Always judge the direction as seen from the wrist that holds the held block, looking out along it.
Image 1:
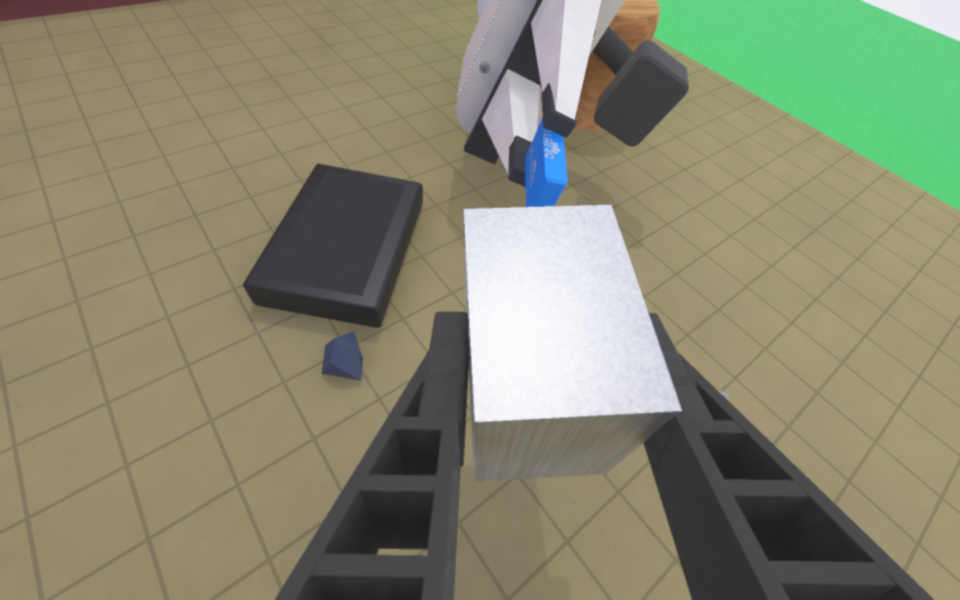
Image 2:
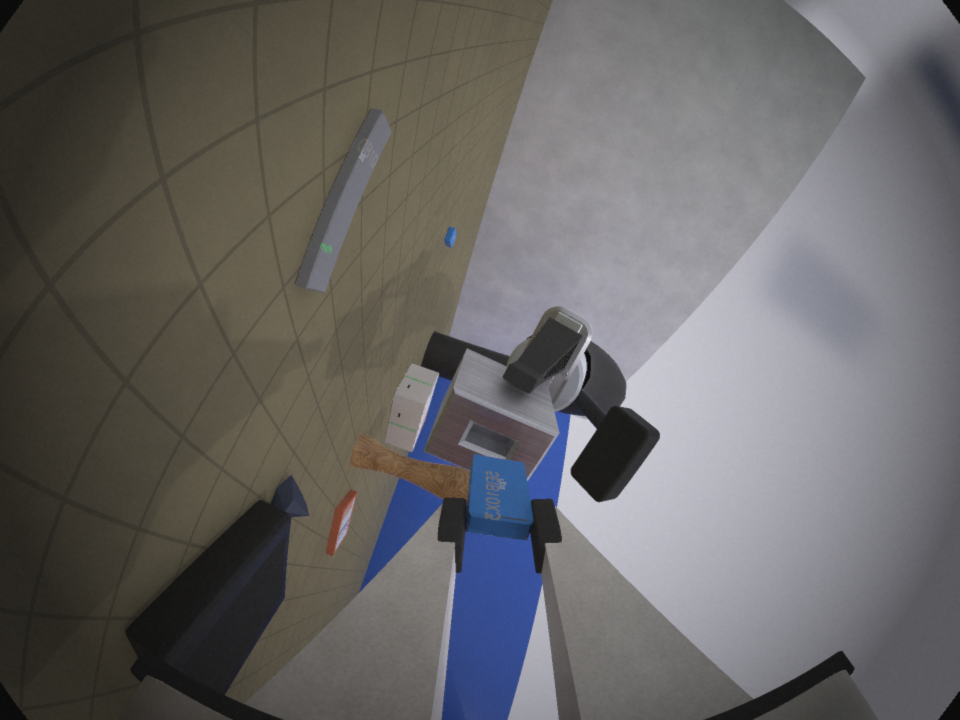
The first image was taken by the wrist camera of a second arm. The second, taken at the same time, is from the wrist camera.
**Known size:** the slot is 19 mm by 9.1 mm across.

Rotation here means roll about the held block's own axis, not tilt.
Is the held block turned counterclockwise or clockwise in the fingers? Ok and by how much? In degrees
10 deg clockwise
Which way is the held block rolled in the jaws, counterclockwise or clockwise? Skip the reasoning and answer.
clockwise
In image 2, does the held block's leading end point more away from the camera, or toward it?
away
